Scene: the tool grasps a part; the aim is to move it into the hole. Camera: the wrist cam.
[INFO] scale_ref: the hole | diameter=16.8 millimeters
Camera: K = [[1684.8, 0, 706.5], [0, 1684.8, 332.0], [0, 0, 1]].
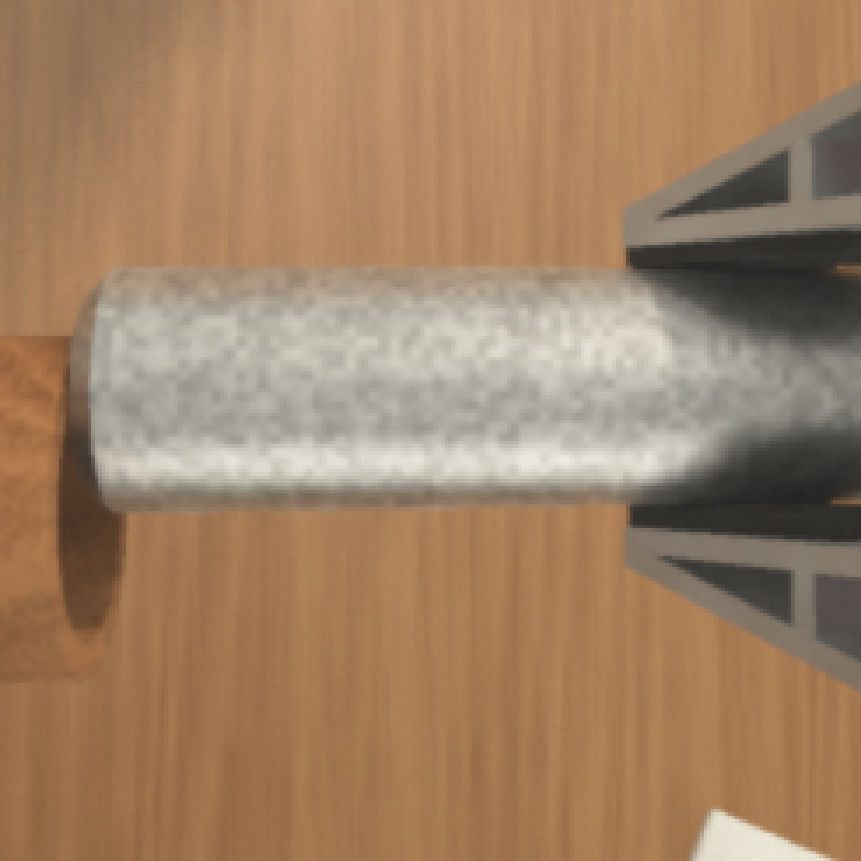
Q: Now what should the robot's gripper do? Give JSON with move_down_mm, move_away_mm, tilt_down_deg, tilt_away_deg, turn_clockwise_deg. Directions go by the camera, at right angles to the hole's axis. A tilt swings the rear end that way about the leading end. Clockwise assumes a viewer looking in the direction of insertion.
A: {"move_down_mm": 7.2, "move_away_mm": 0.6, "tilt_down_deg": 0, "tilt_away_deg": 0, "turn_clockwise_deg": 0}
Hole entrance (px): (91, 506)
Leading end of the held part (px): (93, 389)
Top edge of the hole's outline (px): (93, 371)
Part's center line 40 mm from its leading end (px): (731, 386)
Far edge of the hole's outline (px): (120, 501)
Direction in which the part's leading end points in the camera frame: [-0.99, 0.00, -0.13]
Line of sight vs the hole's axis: 77°
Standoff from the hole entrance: 0 mm
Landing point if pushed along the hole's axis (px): (90, 389)
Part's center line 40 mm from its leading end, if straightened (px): (731, 384)
